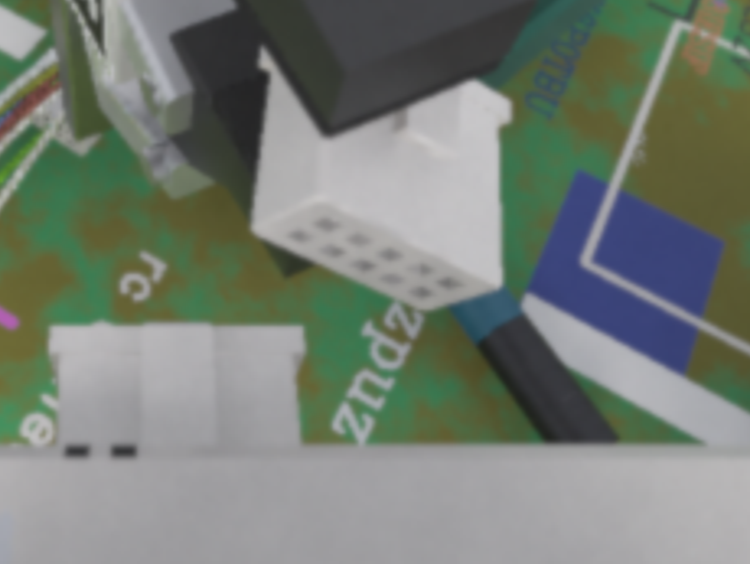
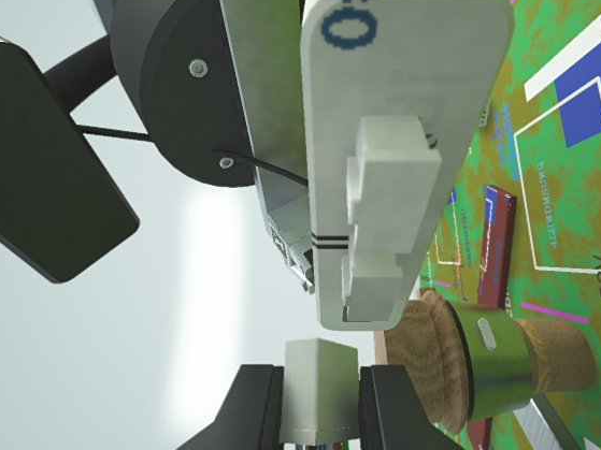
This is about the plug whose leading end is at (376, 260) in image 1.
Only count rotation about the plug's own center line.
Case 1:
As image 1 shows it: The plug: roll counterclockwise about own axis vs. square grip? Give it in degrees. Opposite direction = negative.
-31.5
